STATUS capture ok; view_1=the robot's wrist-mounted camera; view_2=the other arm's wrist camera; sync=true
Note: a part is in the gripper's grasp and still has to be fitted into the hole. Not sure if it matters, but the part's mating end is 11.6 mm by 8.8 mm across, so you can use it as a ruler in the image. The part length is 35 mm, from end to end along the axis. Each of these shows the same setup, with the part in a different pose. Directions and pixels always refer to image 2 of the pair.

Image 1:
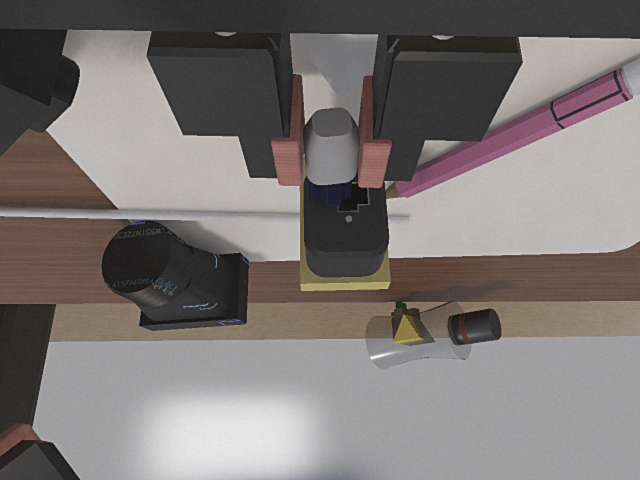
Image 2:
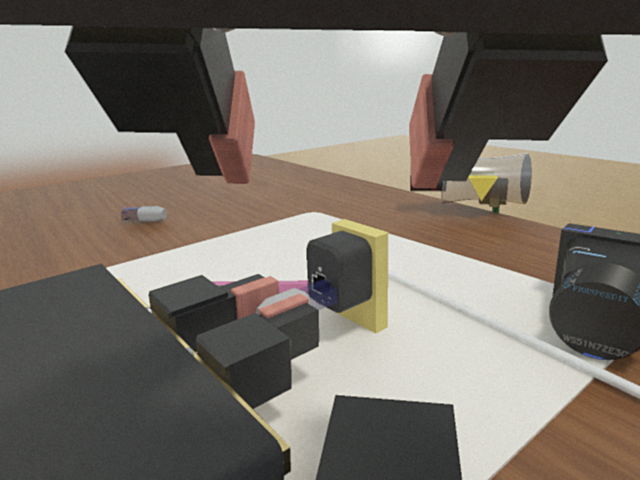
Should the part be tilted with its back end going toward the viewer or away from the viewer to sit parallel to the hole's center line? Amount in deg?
0 degrees
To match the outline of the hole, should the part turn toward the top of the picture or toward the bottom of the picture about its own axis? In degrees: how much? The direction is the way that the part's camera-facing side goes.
6 degrees down
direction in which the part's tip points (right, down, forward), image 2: [0.77, -0.24, 0.59]

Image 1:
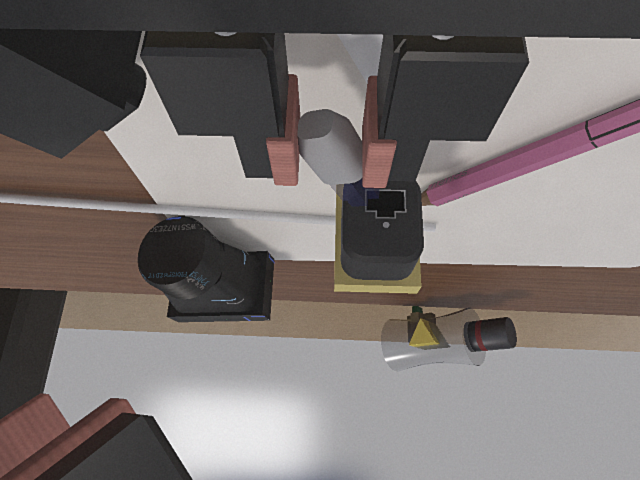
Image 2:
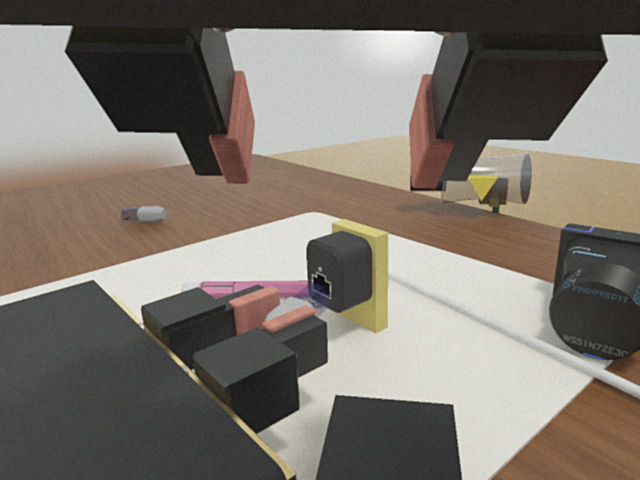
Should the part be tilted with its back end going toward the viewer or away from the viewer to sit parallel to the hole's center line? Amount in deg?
19 degrees away
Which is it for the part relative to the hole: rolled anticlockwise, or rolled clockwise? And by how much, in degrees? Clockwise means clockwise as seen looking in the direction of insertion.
6 degrees clockwise
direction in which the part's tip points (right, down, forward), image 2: [0.46, -0.32, 0.82]

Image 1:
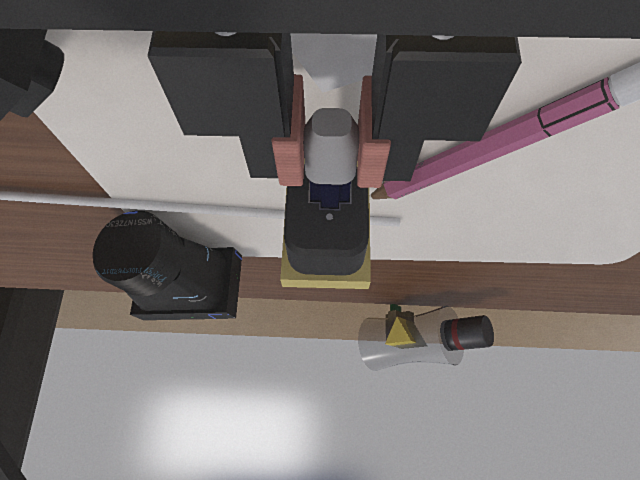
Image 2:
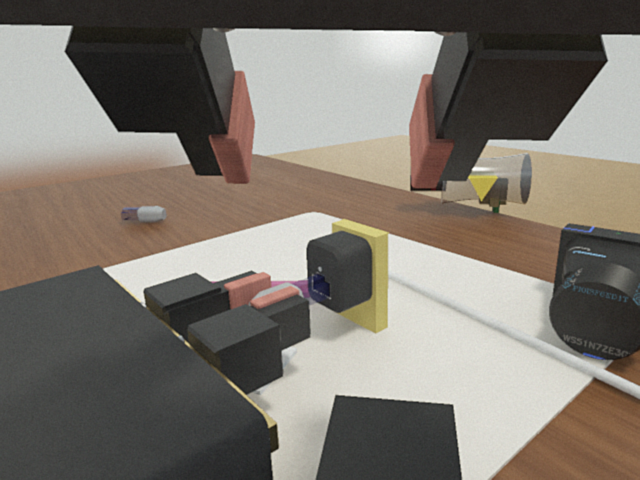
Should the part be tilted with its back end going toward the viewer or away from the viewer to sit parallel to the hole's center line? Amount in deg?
0 degrees
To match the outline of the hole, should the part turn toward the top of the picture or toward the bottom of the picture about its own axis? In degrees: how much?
0 degrees
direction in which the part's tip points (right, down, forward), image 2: [0.77, -0.24, 0.59]

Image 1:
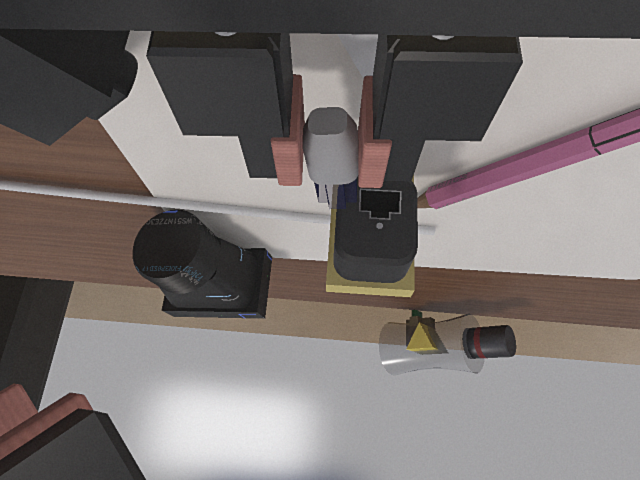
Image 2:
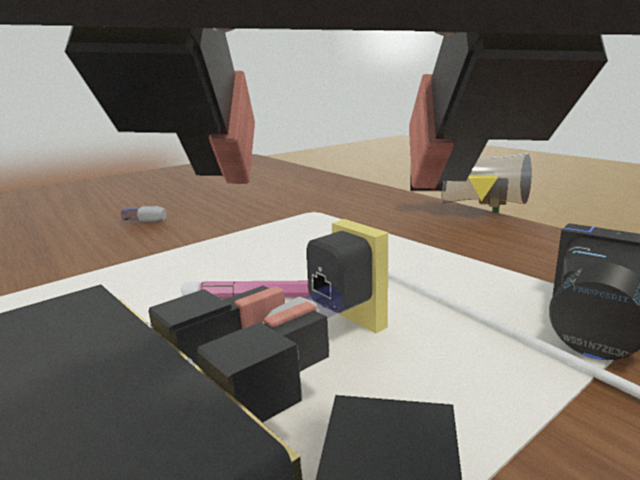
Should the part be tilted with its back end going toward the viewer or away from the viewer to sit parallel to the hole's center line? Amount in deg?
4 degrees away
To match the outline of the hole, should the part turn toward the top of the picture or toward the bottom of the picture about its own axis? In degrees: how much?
2 degrees down
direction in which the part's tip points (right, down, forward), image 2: [0.70, -0.29, 0.65]

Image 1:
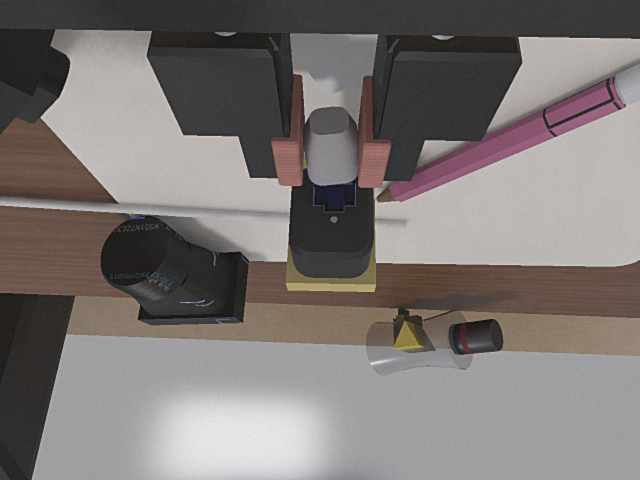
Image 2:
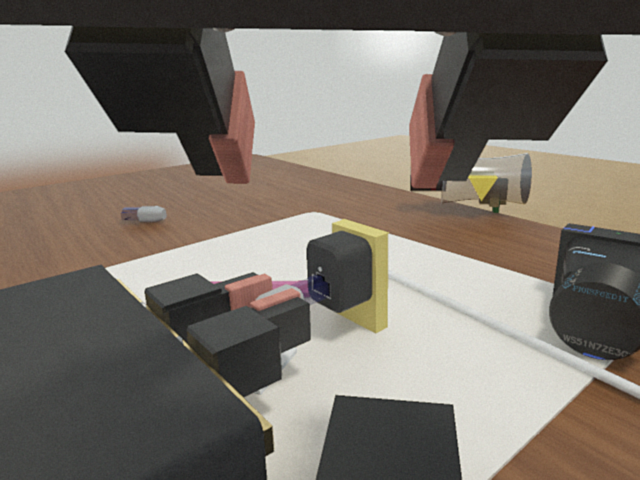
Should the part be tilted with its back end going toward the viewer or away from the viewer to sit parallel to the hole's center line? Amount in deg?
1 degree away
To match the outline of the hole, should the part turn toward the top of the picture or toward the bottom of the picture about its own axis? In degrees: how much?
7 degrees down
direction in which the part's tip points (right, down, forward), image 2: [0.74, -0.28, 0.61]

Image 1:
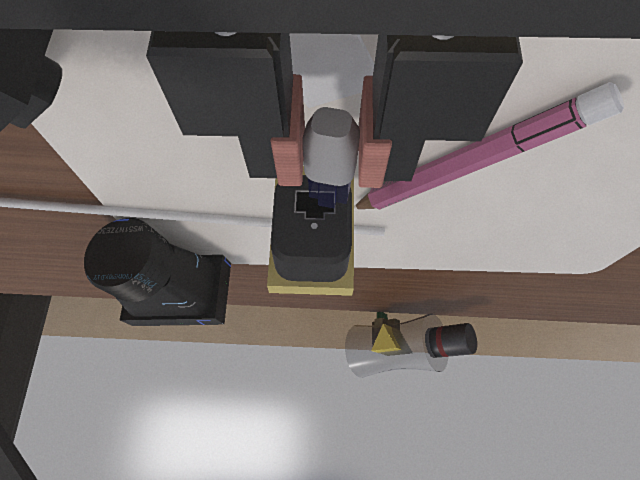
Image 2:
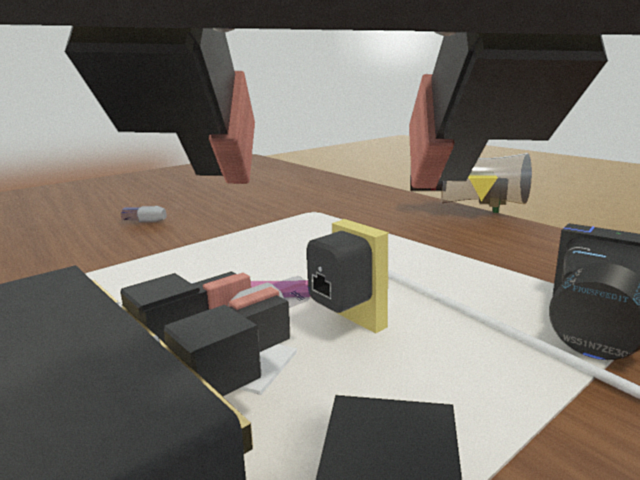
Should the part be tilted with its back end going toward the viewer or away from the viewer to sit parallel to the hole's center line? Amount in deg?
2 degrees away
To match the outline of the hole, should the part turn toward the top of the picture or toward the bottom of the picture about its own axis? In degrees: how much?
10 degrees up
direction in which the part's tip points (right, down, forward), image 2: [0.76, -0.23, 0.61]
